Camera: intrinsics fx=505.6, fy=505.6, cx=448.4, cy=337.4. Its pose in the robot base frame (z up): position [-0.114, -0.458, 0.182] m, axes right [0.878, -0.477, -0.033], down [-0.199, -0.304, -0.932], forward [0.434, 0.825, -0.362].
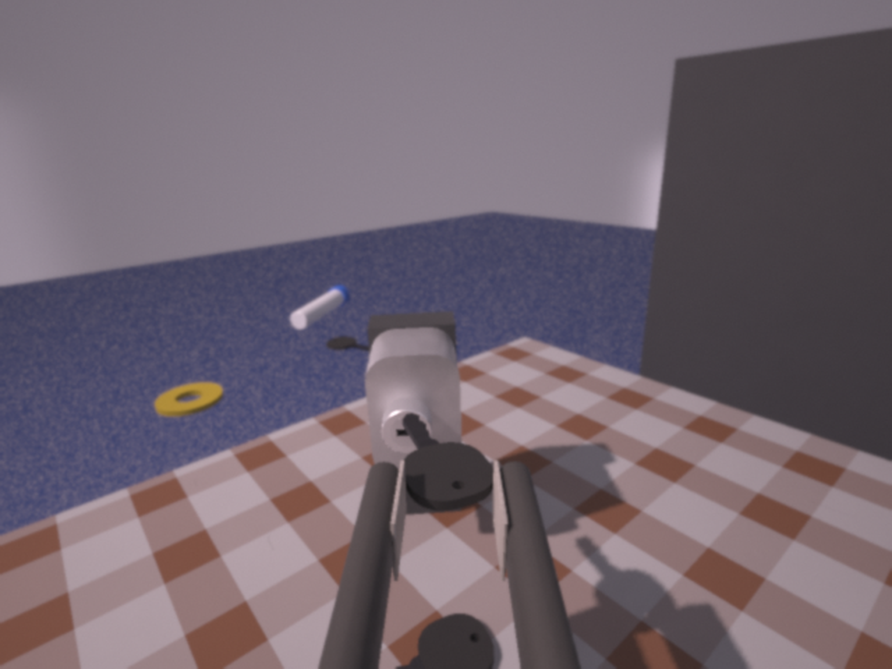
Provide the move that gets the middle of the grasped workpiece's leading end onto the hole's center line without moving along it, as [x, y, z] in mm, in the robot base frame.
[-1.6, 0.8, -11.5]

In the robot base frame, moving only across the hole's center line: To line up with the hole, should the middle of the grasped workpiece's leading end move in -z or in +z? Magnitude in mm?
-z, 11.5 mm

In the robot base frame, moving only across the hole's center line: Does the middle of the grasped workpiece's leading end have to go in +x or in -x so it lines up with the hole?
-x

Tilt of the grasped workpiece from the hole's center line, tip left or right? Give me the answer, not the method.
left

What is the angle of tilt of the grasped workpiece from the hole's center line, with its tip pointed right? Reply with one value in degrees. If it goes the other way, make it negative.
-20

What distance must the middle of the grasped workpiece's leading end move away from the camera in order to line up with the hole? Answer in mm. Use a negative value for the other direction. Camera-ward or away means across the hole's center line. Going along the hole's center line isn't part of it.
11.6

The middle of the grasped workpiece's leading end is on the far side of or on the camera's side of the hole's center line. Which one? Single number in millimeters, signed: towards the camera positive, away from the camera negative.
11.6

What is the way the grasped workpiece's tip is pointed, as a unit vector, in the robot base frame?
[0.09, 0.99, 0.04]

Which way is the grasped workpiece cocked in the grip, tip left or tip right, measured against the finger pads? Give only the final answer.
left

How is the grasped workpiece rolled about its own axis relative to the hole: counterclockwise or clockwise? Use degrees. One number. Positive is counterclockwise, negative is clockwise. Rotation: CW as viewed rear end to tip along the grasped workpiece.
-2

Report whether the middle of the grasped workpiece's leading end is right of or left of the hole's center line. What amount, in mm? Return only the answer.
right, 0.8 mm

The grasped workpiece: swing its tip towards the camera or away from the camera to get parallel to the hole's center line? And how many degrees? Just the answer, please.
away, 1 deg

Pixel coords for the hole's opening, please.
(406, 432)

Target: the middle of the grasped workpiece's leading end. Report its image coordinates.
(409, 416)

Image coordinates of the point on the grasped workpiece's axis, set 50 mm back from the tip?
(465, 500)

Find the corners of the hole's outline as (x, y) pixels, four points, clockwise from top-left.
(396, 429), (416, 428), (417, 435), (396, 436)

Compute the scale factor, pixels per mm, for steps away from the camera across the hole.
2.2

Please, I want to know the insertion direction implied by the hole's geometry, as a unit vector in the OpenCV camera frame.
[-0.06, -0.36, 0.93]

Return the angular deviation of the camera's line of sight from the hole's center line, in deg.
32 deg

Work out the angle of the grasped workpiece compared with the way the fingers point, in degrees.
23 deg

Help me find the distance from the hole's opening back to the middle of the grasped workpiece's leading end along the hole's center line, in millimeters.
7.5 mm

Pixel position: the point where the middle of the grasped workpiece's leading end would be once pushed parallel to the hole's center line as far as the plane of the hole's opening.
(409, 406)

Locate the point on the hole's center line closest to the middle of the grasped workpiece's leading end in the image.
(406, 442)

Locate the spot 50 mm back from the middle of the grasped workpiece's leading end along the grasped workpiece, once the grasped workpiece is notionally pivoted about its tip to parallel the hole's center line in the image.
(407, 505)

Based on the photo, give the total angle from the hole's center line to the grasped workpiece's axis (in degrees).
20 deg
